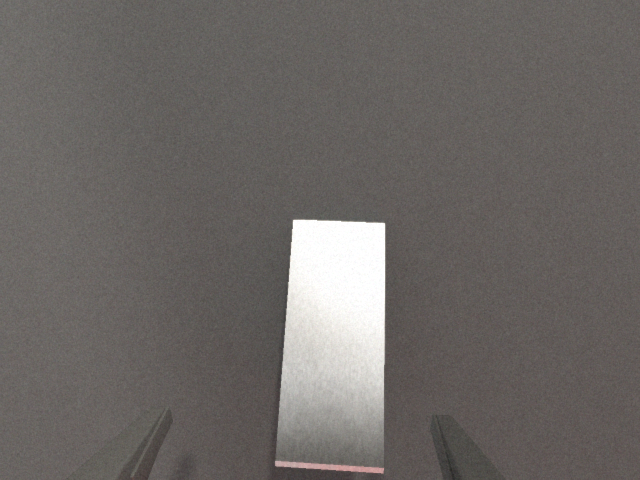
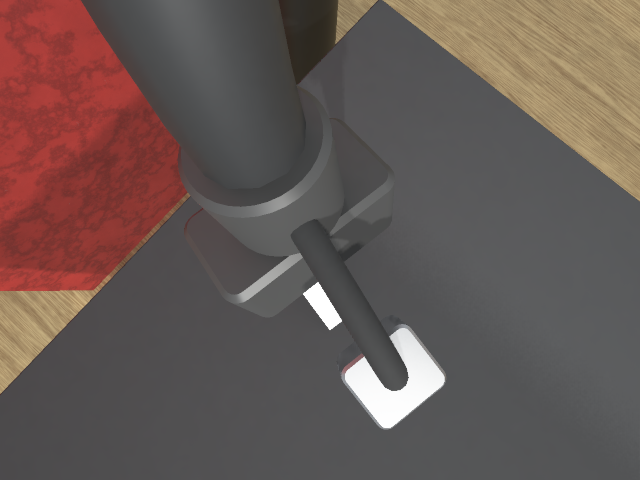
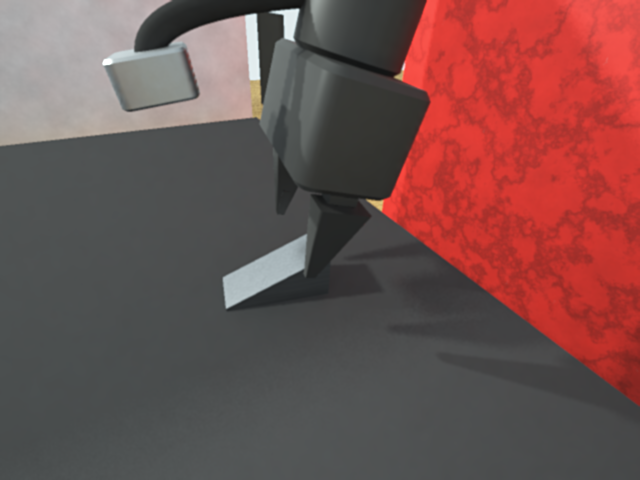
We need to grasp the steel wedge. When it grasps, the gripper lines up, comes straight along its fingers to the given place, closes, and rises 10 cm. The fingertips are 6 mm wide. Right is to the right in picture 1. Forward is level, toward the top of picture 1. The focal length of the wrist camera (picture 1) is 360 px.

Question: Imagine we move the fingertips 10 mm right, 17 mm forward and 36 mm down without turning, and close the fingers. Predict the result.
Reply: It's held firmly, and lifts cleanly.
